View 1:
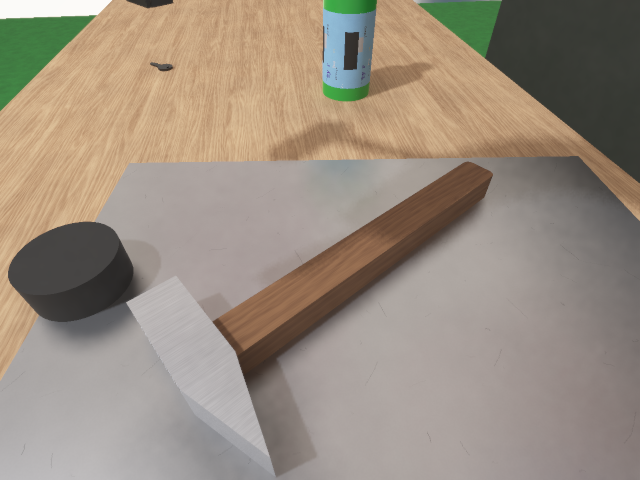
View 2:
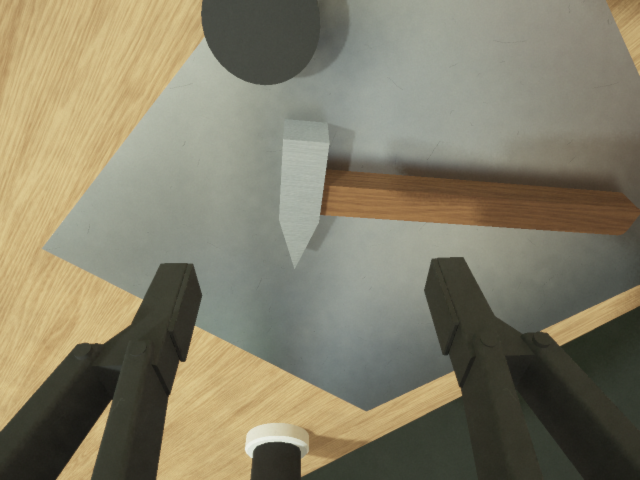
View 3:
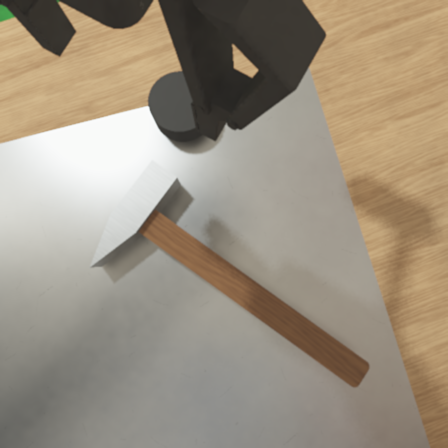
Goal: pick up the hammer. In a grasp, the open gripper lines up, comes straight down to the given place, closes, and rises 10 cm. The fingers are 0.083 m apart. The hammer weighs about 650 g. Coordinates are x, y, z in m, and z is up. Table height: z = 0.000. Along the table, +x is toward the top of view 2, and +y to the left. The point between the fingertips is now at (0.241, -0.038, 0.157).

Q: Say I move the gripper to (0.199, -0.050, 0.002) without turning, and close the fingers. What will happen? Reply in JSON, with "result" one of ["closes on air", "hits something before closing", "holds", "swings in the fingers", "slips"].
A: {"result": "holds"}
